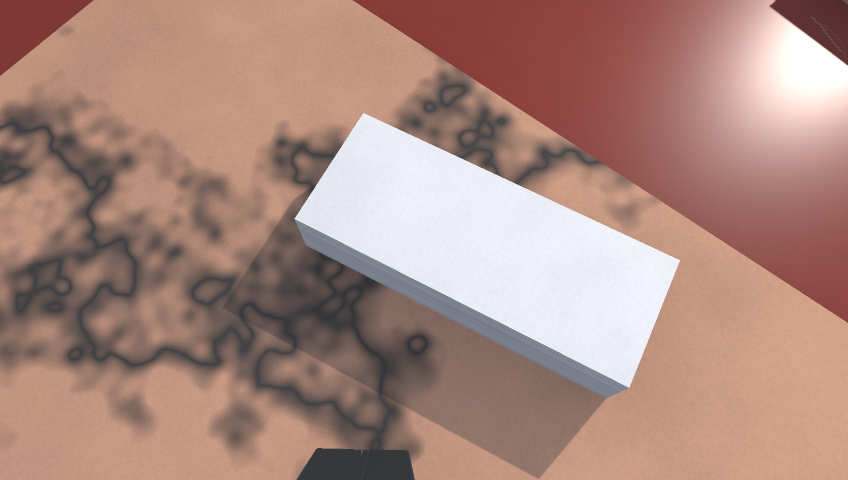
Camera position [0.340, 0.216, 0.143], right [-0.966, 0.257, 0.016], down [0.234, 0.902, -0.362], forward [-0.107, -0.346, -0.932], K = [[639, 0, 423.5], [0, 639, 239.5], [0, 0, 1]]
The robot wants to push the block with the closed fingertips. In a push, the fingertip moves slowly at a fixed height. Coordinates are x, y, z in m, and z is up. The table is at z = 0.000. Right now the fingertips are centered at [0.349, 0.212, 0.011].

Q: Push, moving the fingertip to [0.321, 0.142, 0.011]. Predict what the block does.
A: It slides, and turns clockwise by about 45° (seen from above).

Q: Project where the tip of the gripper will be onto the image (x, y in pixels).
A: [412, 141]

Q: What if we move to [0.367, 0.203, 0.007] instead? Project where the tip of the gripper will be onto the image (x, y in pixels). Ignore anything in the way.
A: [268, 459]

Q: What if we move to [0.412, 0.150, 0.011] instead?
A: [13, 265]

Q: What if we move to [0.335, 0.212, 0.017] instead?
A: [435, 458]

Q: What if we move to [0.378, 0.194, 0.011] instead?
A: [202, 427]
